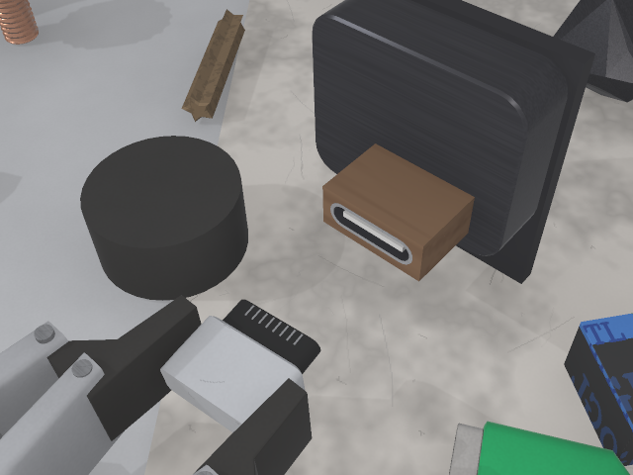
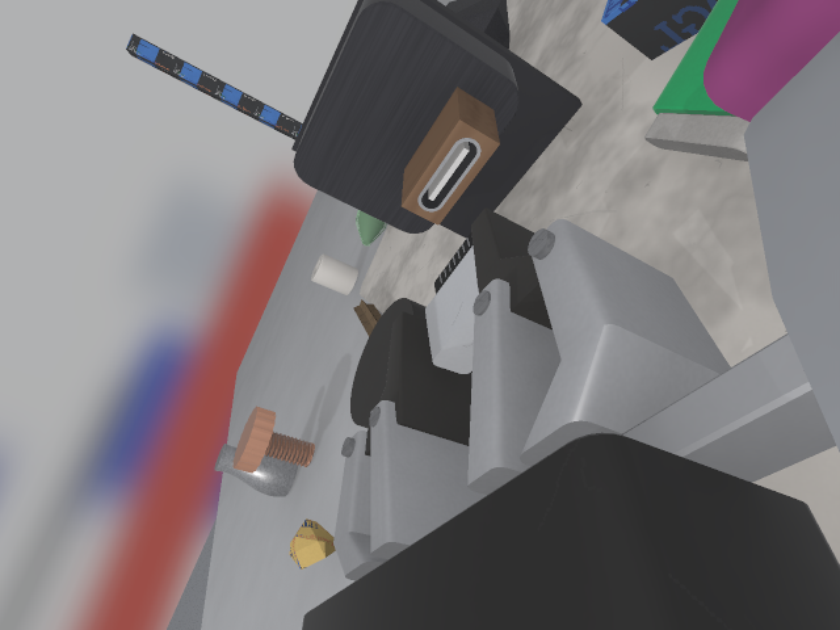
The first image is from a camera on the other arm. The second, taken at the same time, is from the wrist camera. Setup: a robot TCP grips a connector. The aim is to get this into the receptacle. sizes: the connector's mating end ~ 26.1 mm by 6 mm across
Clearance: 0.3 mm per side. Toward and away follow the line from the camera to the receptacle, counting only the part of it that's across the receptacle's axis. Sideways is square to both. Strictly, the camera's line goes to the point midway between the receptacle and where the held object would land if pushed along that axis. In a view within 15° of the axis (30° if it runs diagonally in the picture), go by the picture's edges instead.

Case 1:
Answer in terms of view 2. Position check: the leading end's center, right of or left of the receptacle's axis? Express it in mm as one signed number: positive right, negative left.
+3.6
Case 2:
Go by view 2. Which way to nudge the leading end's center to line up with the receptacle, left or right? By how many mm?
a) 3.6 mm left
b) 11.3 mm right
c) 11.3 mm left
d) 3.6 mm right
a
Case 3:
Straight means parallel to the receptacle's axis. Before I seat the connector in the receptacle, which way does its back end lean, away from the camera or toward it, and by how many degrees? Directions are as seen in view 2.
Toward the camera, by 2 degrees.
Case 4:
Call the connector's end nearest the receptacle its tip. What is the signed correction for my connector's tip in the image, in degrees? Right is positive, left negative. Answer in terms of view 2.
6°
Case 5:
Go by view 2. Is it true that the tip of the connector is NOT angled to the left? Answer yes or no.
no
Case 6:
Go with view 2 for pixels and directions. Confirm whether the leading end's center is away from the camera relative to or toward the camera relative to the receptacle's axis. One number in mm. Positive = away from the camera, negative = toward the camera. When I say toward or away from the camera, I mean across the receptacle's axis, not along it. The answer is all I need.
+2.8
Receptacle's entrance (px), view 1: (370, 233)
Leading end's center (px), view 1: (280, 324)
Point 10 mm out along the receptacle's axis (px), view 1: (346, 254)
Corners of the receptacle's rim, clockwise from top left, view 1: (334, 203), (409, 248), (407, 264), (334, 219)
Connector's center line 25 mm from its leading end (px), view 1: (216, 398)
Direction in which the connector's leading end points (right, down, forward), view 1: [0.59, -0.65, 0.48]
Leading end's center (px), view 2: (464, 256)
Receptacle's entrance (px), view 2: (448, 176)
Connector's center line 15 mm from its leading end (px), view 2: (473, 293)
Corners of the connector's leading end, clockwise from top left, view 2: (482, 215), (501, 224), (448, 293), (430, 286)
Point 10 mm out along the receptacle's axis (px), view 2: (448, 194)
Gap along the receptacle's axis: 36.2 mm
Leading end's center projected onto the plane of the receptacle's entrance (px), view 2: (460, 184)
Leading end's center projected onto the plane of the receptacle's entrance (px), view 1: (369, 244)
